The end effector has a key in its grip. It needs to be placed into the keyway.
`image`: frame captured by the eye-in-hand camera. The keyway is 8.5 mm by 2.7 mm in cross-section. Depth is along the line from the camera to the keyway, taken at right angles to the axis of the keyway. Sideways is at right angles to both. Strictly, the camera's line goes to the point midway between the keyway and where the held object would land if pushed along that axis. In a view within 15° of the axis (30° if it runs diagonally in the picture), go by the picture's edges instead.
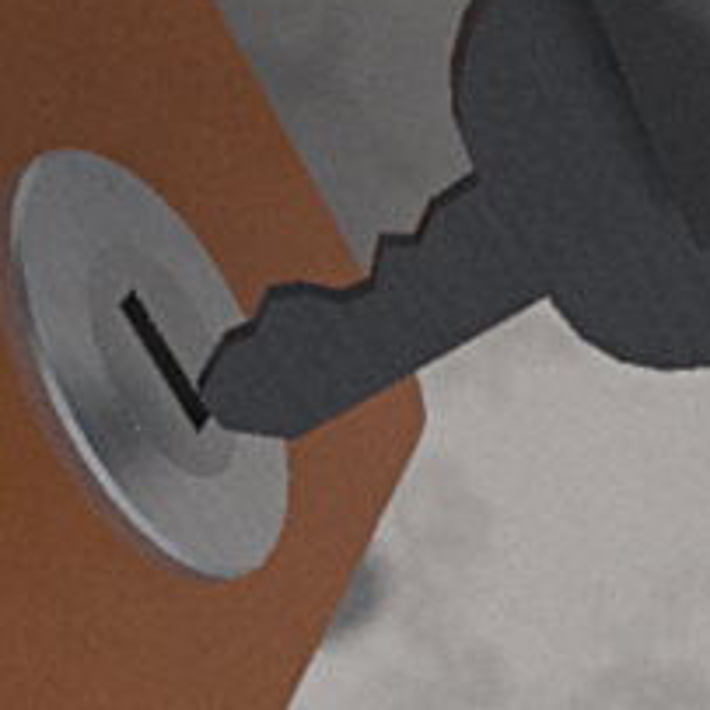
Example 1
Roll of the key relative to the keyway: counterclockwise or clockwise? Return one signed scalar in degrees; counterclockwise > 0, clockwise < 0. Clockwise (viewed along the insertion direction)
11
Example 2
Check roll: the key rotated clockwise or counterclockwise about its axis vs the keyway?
counterclockwise
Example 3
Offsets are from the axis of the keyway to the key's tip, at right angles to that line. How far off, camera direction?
2 mm too close to the camera.
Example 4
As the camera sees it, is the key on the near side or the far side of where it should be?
the near side
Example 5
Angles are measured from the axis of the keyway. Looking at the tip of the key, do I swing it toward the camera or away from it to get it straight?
Away
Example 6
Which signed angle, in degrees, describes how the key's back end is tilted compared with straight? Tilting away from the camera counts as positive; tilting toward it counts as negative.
+15°
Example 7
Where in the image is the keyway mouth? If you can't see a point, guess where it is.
(165, 362)
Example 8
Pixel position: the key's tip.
(208, 405)
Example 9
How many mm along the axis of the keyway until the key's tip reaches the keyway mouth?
2 mm
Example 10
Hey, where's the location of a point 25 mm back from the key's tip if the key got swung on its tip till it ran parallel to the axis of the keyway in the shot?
(600, 245)
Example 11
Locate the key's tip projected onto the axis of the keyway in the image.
(196, 349)
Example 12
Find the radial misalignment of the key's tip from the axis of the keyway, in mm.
3 mm
